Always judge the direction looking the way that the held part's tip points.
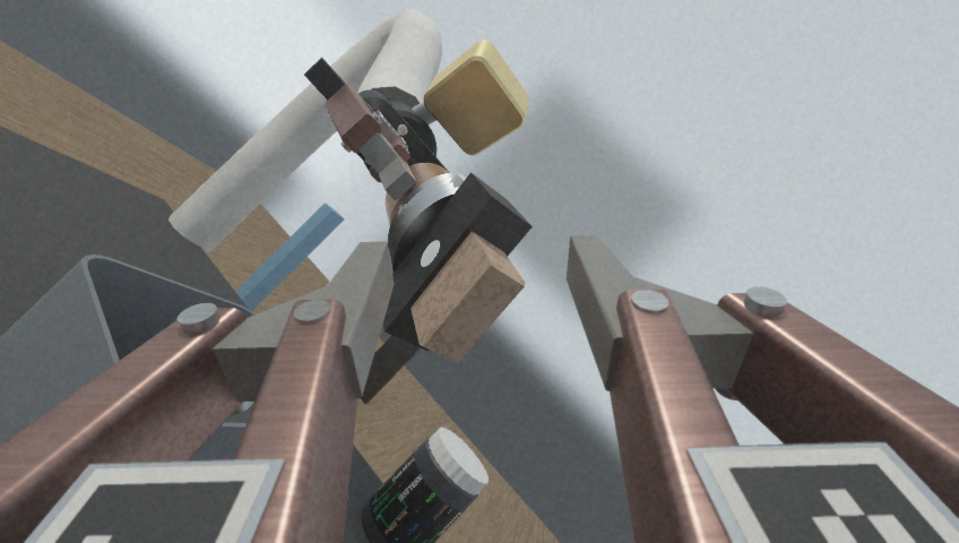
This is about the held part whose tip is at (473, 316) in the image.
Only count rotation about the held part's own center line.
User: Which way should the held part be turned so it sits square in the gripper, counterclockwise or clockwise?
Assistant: Counterclockwise
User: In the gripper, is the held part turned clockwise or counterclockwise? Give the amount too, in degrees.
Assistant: Clockwise, 13°
